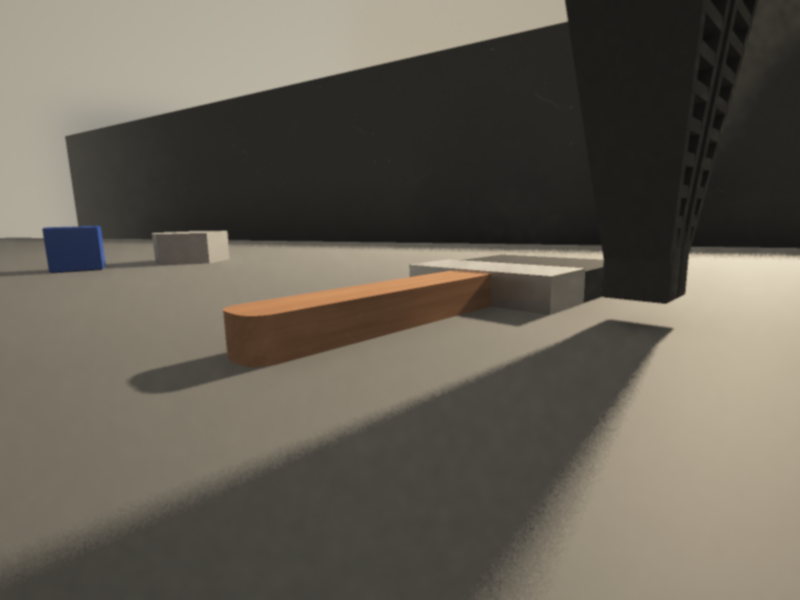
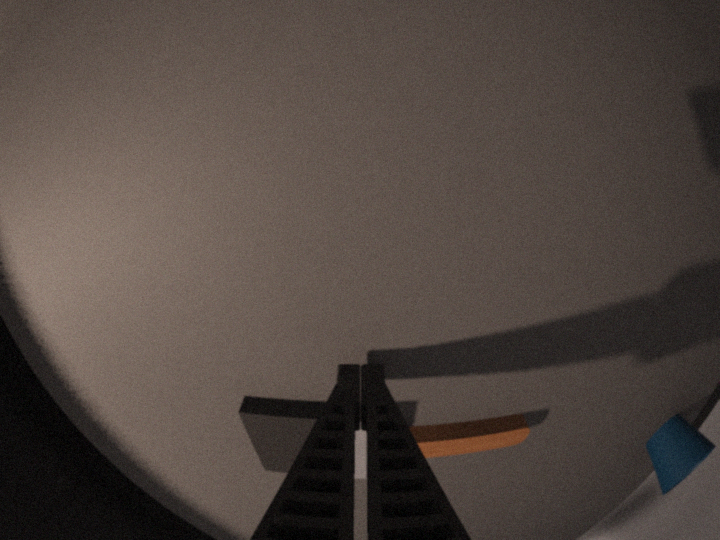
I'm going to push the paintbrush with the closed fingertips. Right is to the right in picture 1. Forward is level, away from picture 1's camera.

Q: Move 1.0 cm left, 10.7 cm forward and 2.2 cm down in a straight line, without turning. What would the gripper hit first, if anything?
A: The paintbrush
